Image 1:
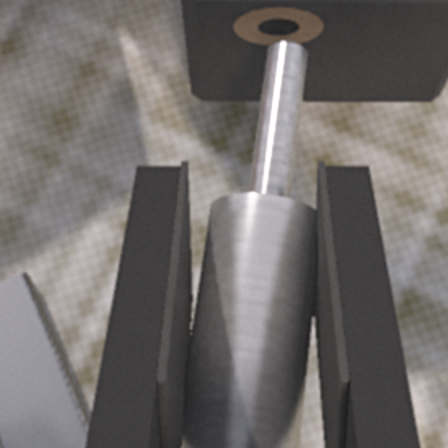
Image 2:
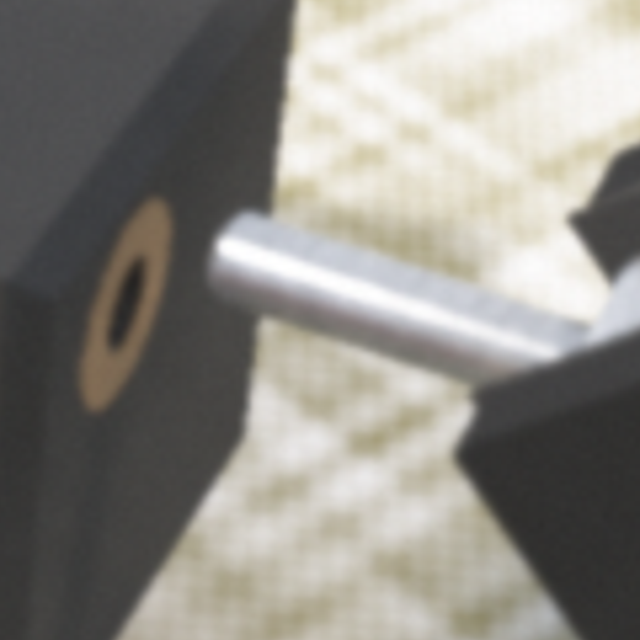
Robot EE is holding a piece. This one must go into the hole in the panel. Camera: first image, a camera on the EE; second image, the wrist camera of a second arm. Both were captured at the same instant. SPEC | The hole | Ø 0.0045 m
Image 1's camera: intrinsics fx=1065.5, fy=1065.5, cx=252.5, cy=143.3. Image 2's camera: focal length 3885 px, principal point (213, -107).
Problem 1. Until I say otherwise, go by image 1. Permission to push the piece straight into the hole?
Not yet. Tilt the piece's back end 7° right and 5° away from the camera, pivoting on its tip. Shift the piece 1 mm left and 3 mm away from the camera. Then slide it straight in.
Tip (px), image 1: (288, 47)
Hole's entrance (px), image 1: (278, 27)
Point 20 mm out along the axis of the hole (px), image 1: (280, 211)
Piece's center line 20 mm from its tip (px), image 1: (264, 234)
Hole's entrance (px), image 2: (126, 303)
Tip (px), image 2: (224, 253)
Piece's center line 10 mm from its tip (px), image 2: (436, 323)
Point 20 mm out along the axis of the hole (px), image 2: (570, 445)
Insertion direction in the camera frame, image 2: [-0.93, -0.26, 0.27]
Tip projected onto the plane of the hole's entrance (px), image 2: (140, 227)
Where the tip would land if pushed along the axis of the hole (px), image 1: (288, 12)

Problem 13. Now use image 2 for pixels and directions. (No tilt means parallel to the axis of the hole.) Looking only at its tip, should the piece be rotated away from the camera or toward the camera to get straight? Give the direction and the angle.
Toward the camera, 9°
